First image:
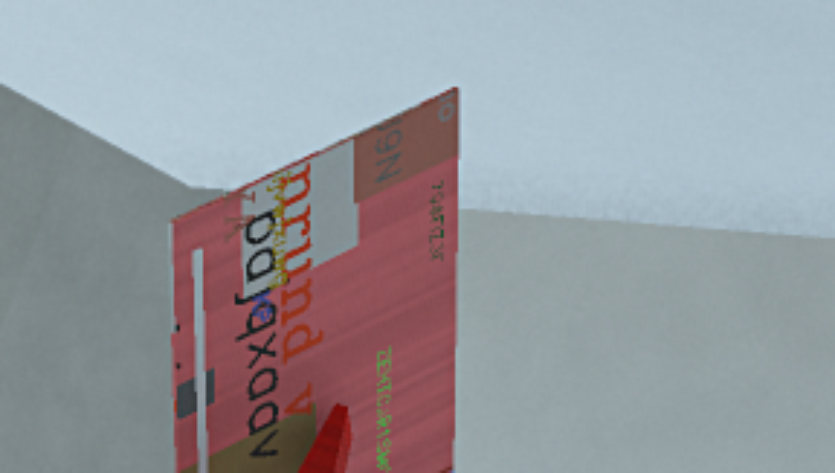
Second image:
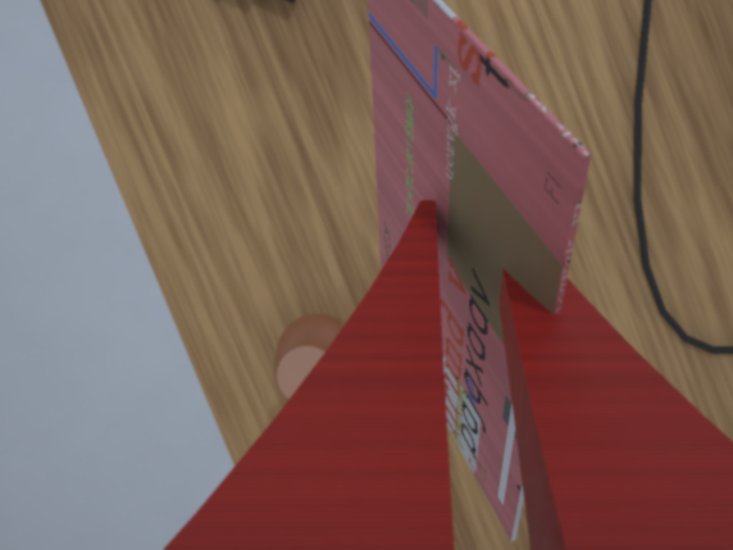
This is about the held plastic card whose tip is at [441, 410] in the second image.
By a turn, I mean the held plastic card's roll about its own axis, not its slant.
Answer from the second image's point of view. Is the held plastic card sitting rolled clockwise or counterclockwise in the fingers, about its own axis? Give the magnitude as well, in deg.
25 degrees counterclockwise
